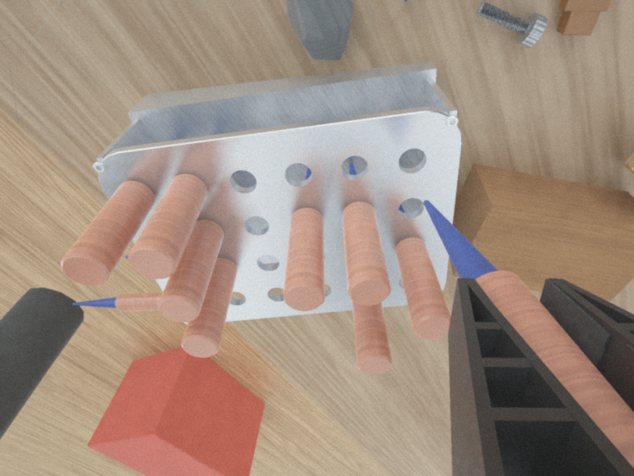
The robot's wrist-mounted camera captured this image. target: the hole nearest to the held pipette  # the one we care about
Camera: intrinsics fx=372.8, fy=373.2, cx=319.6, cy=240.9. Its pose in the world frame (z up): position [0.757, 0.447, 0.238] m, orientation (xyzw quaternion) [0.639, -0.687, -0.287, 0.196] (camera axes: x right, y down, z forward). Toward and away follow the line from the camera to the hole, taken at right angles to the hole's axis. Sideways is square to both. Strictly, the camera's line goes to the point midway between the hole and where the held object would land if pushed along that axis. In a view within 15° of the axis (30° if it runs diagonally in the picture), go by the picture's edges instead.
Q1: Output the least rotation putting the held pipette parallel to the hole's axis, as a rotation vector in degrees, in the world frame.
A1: [-6, -4, 0]

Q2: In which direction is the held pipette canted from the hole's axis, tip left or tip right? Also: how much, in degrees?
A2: left, 8 deg

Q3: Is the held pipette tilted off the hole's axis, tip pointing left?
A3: yes

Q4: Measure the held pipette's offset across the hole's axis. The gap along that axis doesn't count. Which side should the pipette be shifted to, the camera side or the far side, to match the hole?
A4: The camera side, 2.2 mm.

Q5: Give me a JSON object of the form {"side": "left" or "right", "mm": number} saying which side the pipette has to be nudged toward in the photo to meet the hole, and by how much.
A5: {"side": "right", "mm": 1.1}

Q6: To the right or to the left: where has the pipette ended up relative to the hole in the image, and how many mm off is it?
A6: To the left, 1.1 mm

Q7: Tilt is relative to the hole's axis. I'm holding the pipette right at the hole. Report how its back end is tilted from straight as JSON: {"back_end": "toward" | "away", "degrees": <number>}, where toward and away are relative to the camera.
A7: {"back_end": "toward", "degrees": 2}

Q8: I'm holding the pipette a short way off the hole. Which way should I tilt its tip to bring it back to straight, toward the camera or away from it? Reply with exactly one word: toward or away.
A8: toward

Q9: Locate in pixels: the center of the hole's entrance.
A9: [412, 161]

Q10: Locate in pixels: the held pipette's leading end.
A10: [426, 202]

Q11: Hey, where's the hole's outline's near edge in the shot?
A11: [407, 149]

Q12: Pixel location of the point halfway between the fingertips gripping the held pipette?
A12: [503, 306]

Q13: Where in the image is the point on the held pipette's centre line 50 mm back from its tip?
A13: [485, 286]

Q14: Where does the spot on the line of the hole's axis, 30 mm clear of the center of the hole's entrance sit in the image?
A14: [427, 197]

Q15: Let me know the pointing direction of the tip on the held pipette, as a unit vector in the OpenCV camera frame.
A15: [-0.11, -0.56, 0.82]

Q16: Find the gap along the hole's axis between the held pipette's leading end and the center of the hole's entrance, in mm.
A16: 29.7 mm

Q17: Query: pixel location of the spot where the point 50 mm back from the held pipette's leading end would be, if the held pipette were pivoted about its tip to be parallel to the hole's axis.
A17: [464, 297]

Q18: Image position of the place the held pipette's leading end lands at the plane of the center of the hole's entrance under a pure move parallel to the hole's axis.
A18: [411, 166]

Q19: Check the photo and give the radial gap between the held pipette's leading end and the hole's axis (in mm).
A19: 2.4 mm
